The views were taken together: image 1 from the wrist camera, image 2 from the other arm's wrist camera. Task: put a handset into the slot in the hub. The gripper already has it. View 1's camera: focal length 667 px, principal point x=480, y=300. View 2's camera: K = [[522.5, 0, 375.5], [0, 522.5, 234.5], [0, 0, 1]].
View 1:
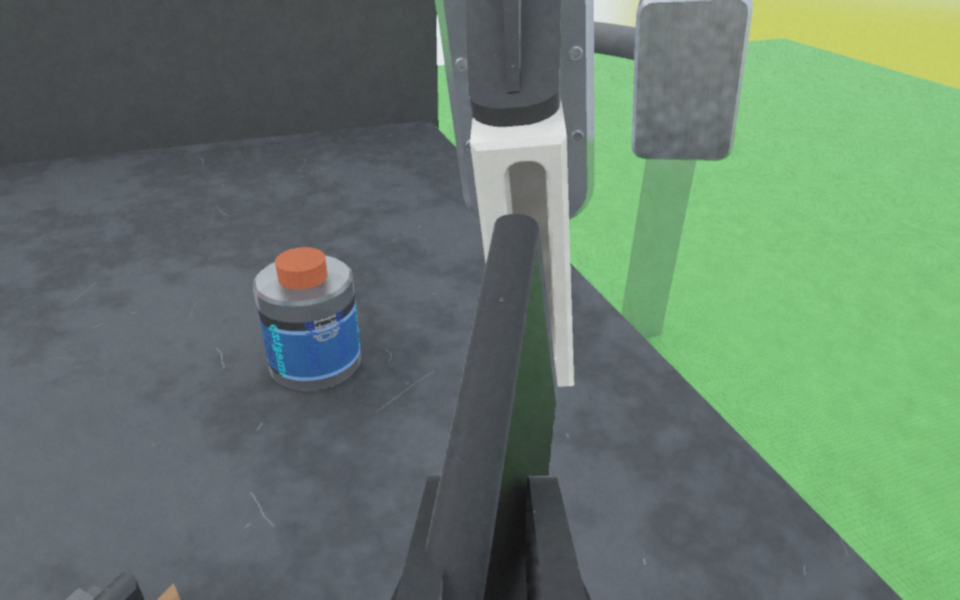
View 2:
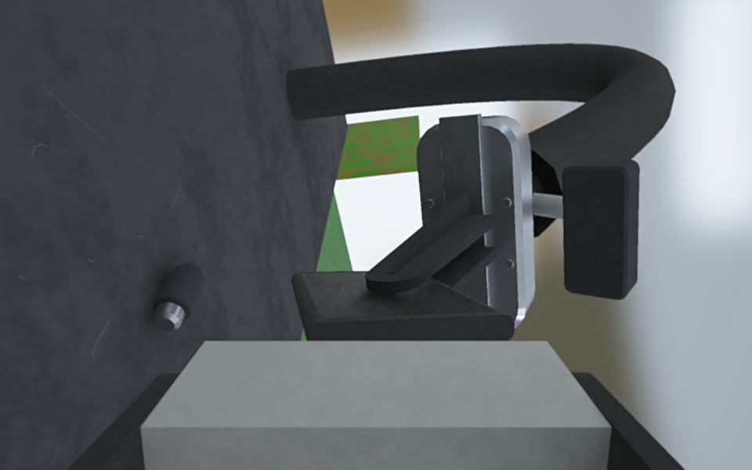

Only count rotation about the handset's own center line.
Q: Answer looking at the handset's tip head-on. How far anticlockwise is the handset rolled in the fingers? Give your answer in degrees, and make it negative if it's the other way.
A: -8
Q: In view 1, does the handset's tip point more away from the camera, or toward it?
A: Away
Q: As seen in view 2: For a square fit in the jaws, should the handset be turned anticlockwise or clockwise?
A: Anticlockwise
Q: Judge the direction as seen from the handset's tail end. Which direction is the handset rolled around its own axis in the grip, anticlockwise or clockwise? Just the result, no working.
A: Anticlockwise
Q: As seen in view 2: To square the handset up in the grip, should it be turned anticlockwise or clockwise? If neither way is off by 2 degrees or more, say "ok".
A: Anticlockwise
